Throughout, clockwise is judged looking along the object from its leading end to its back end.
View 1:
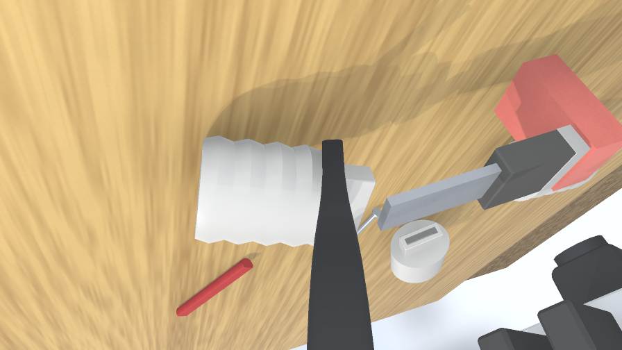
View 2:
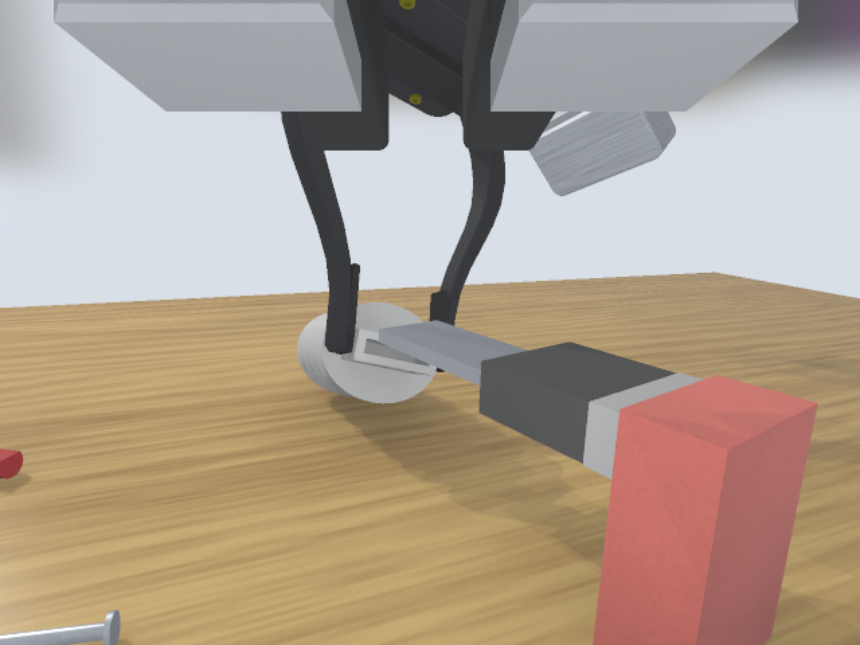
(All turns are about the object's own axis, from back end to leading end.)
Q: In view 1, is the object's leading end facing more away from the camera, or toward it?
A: away

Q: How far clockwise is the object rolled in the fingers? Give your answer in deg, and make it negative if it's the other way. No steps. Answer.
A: 2

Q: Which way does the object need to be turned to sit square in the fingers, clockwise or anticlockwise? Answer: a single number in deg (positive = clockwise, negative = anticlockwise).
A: -2
